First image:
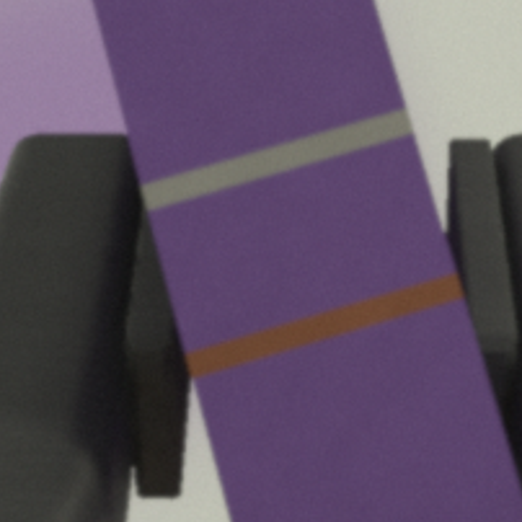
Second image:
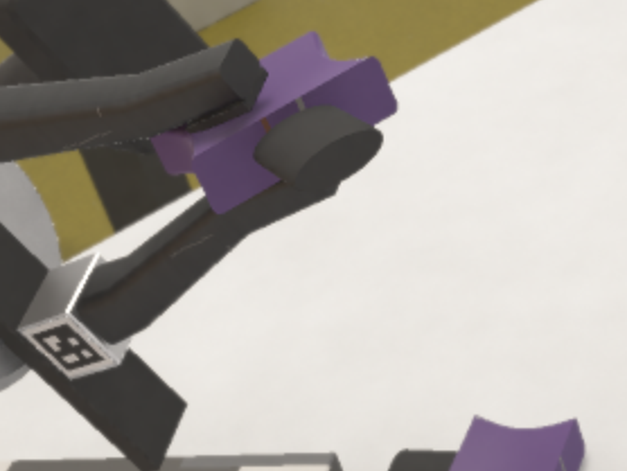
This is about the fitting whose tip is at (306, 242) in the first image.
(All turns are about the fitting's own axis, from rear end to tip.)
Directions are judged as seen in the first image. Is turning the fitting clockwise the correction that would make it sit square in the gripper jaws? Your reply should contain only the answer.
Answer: Yes
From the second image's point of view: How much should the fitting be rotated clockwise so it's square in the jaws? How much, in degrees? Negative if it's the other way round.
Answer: -16.2
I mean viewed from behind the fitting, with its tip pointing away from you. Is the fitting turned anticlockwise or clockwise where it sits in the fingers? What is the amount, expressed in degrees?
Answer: 16.2 deg anticlockwise
